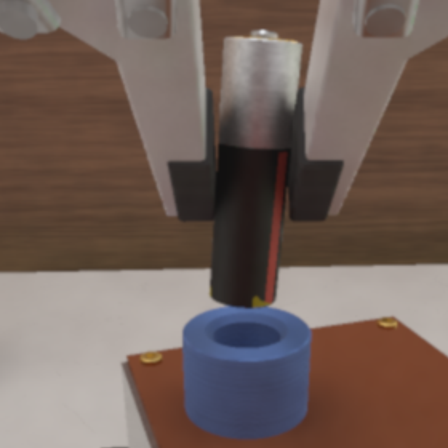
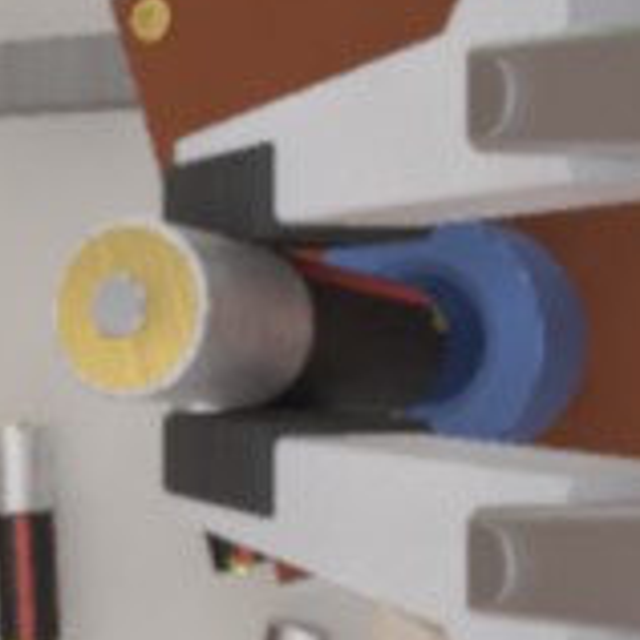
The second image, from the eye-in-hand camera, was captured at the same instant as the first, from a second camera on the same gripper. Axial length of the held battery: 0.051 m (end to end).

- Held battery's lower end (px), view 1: (242, 297)
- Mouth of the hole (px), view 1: (246, 329)
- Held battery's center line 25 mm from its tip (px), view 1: (252, 178)
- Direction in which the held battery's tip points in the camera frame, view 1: [-0.07, 0.92, 0.38]
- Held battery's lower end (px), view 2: (384, 348)
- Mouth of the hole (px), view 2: (415, 340)
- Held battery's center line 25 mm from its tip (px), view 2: (274, 331)
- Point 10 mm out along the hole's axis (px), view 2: (382, 340)
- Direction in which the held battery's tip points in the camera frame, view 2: [0.48, 0.07, 0.88]
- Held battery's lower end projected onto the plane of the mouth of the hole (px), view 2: (407, 348)
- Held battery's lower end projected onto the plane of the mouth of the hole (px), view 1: (242, 327)
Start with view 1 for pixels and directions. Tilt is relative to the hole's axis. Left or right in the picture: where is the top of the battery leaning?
Right
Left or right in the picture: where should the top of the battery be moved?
Left
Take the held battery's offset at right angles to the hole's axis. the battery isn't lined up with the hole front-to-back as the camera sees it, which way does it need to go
forward, toward the camera
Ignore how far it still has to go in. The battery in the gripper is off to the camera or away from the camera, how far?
Away from the camera, 0.8 mm.
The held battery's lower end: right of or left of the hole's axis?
Left
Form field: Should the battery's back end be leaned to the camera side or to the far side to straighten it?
The back end should be leaned 3° to the camera side.
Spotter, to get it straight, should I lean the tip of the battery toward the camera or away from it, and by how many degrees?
Away from the camera, 3°
